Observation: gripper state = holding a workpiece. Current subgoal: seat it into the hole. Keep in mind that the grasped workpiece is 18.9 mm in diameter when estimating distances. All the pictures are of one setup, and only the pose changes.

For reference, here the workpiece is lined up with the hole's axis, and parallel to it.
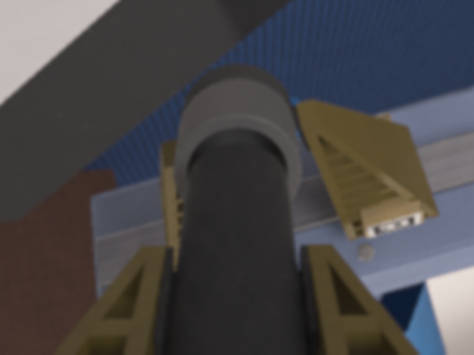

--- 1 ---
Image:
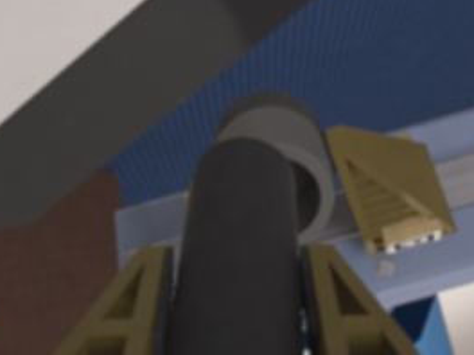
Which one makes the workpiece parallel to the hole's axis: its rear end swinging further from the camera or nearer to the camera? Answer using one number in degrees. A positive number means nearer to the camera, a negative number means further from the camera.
3
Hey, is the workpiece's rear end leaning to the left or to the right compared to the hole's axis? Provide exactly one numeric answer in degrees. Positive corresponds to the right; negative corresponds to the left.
-2
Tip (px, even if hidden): [243, 177]
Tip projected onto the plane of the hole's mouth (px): [243, 156]

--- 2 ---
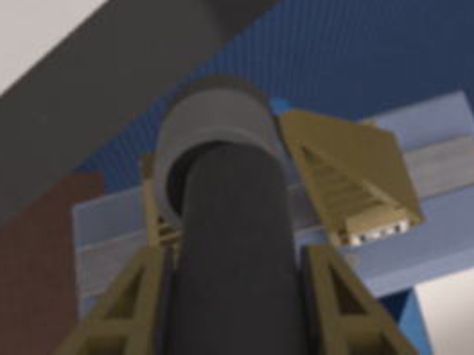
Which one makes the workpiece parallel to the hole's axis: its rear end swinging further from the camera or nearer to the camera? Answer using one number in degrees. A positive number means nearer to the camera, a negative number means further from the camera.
0
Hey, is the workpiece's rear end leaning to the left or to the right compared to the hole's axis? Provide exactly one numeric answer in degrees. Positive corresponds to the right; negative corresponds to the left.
-1
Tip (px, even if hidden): [237, 184]
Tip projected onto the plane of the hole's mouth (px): [237, 183]

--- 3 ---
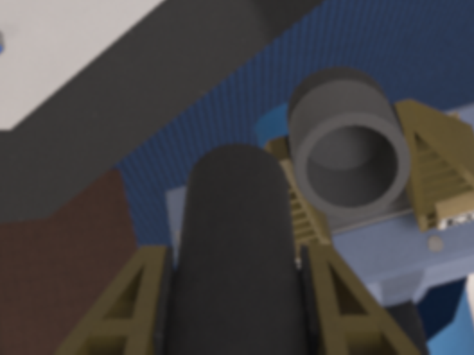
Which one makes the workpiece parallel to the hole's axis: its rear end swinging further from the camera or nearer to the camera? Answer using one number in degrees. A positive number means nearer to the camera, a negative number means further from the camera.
0
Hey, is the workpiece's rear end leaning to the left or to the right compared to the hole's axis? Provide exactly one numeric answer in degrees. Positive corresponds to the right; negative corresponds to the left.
0
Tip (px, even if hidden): [237, 184]
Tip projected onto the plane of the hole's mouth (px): [237, 145]

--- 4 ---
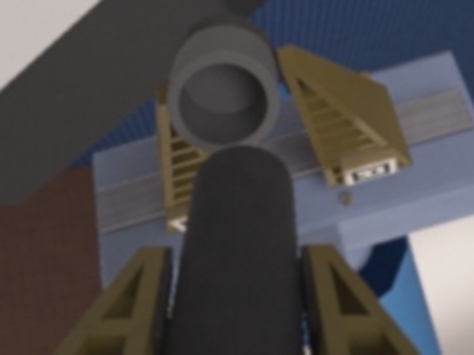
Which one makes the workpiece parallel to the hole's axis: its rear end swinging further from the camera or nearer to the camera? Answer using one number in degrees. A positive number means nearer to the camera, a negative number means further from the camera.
-1
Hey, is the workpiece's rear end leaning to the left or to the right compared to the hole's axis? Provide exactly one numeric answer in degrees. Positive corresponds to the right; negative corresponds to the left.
-2
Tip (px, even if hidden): [243, 187]
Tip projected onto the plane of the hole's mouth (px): [242, 124]
